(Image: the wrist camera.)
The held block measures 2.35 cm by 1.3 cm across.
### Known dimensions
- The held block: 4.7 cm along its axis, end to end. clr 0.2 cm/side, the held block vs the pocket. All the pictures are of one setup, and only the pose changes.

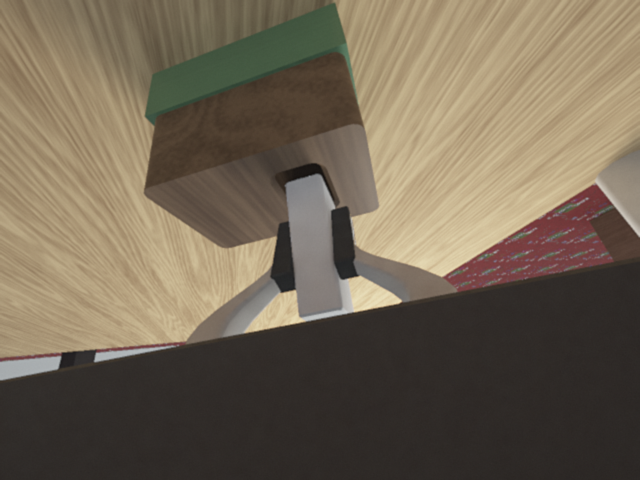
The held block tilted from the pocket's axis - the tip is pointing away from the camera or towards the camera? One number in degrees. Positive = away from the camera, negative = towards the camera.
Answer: 0
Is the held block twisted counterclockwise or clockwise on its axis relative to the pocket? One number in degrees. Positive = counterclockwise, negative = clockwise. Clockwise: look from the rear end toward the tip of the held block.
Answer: 0
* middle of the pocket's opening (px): [307, 193]
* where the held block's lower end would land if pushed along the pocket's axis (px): [311, 193]

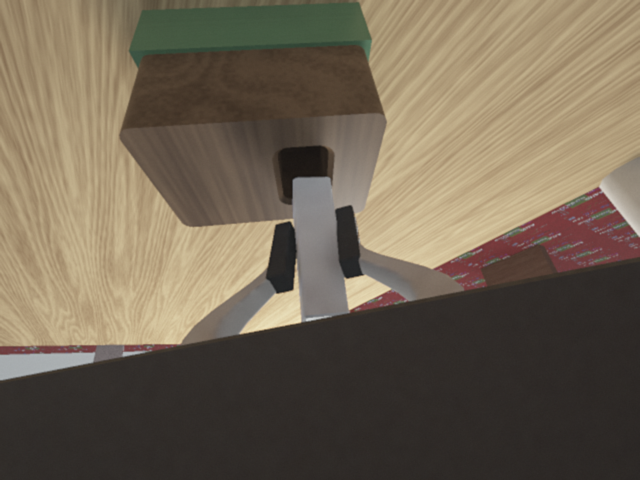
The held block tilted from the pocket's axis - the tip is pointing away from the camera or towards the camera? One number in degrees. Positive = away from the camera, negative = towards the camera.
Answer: -4
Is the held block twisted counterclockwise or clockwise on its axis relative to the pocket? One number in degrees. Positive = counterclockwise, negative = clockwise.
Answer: -4
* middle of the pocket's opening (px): [304, 178]
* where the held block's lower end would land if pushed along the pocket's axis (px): [309, 190]

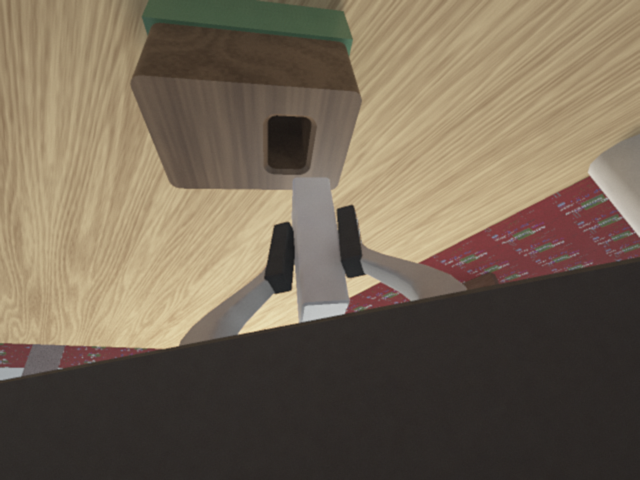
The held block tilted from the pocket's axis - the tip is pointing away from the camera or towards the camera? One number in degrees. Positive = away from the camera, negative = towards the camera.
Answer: +2
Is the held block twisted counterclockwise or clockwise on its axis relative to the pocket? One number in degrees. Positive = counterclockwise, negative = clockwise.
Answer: +2
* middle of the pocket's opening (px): [288, 148]
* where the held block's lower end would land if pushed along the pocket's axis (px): [303, 154]

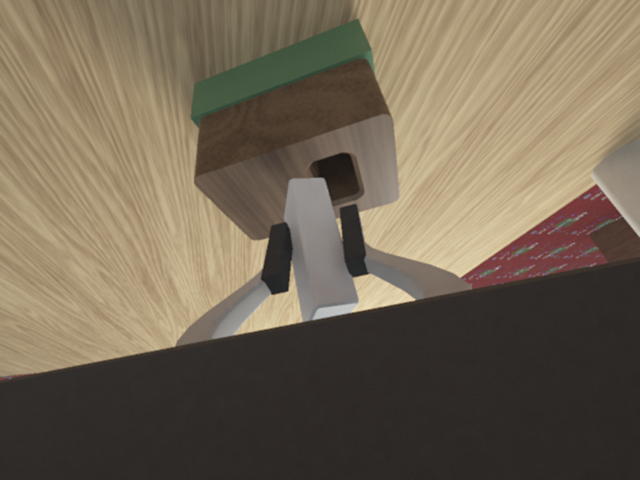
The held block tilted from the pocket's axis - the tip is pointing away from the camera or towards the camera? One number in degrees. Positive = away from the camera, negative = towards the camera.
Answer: 0
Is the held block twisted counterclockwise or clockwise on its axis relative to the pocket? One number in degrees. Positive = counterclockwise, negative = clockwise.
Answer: -27
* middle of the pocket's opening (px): [336, 182]
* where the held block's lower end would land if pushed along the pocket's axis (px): [299, 178]

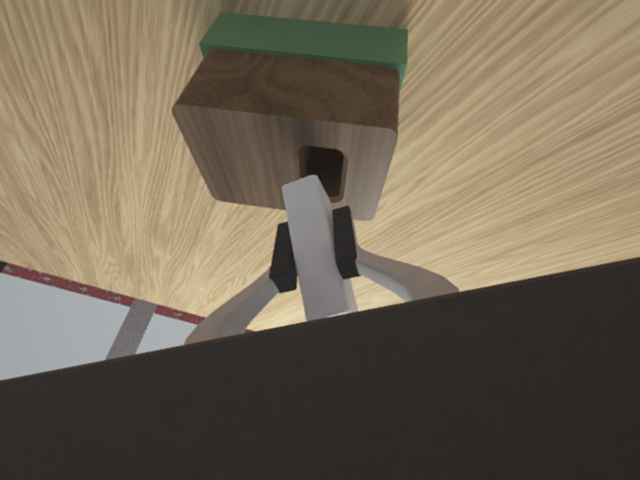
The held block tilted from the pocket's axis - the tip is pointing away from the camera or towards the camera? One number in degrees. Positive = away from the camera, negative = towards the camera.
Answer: -3
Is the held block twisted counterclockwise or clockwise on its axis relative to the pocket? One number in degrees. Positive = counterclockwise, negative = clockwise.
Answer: +17
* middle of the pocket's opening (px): [319, 177]
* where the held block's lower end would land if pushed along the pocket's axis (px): [312, 175]

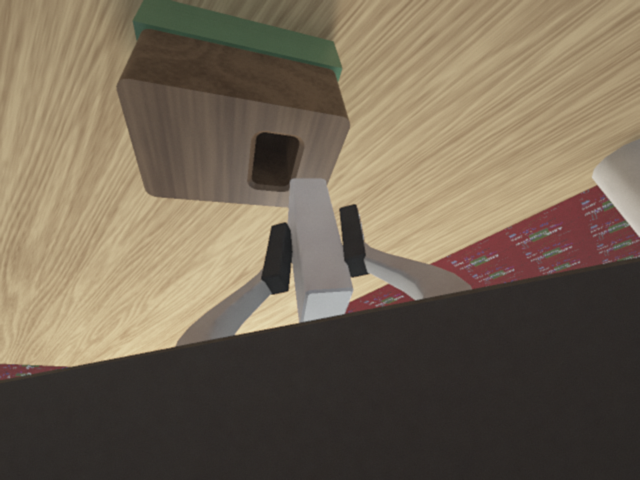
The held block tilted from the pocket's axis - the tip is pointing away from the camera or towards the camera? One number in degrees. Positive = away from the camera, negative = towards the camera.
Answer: +6
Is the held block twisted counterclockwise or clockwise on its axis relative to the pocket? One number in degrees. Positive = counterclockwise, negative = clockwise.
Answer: +7
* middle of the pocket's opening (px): [274, 164]
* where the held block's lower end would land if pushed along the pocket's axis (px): [301, 168]

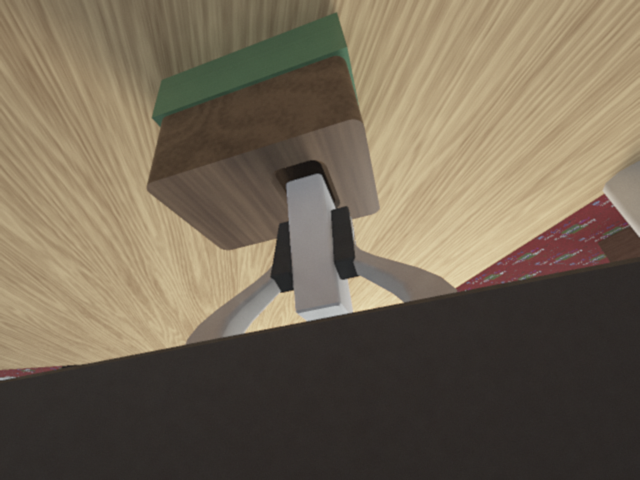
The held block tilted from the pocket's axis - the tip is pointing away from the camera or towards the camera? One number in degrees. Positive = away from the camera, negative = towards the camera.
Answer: 0
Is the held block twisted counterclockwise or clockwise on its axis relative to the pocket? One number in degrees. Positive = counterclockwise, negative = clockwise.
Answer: 0
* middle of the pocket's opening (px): [307, 192]
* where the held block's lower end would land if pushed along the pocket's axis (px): [312, 193]
